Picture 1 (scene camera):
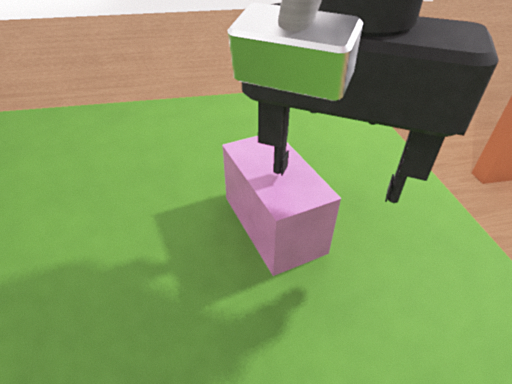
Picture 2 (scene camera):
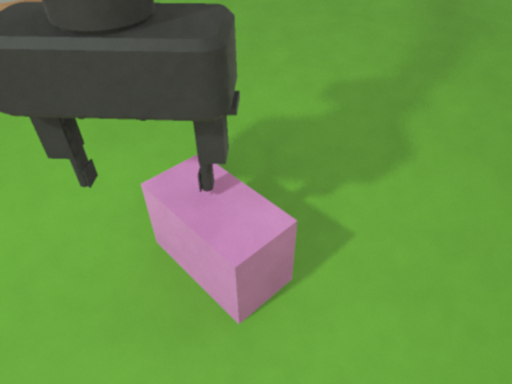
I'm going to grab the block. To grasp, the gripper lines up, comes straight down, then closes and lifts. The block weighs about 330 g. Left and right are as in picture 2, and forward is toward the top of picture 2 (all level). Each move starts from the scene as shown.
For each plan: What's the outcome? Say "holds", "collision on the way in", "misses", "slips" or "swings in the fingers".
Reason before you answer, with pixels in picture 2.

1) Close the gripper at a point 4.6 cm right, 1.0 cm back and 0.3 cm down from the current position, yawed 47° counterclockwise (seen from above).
Open fingertips: [165, 224] and [252, 171]
Their height above the table: 6.8 cm
Way in: clear.
Between the pads: nothing. They close 0.4 cm short of it.
Answer: misses

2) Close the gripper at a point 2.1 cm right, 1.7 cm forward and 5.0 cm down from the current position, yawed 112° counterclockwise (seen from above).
Open fingertips: [180, 187] and [199, 250]
Their height above the table: 2.1 cm
Way in: a finger hits the block at [203, 209].
Answer: collision on the way in

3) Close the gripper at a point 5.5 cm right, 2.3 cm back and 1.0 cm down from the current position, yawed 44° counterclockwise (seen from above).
Open fingertips: [176, 245] and [267, 191]
Their height above the table: 6.2 cm
Way in: clear.
The fingers overlap it by 0.3 cm from their tips.
Width at the pads: 5.4 cm
Once gripped, the pads press on it head-on.
Weight: about 330 g
Center of mass: [218, 232], 1.5 cm horizontally from the middle of where it's gripped
The pads can hold that.
Answer: holds

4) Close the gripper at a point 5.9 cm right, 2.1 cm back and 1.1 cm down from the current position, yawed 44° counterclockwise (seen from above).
Open fingertips: [184, 243] and [273, 191]
Their height above the table: 6.0 cm
Way in: clear.
The fingers overlap it by 0.4 cm from their tips.
Width at the pads: 5.4 cm
Once gripped, the pads press on it head-on.
Weight: about 330 g
Center of mass: [218, 232], 1.5 cm horizontally from the middle of where it's gripped
The pads can hold that.
Answer: holds

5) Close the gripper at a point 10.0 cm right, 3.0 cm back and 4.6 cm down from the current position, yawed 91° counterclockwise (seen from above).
Open fingertips: [290, 303] and [288, 219]
Their height above the table: 2.6 cm
Way in: clear.
The fingers overlap it by 3.9 cm from their tips.
They meet a corner or a slope.
That's too steep for friction to hold.
Answer: slips
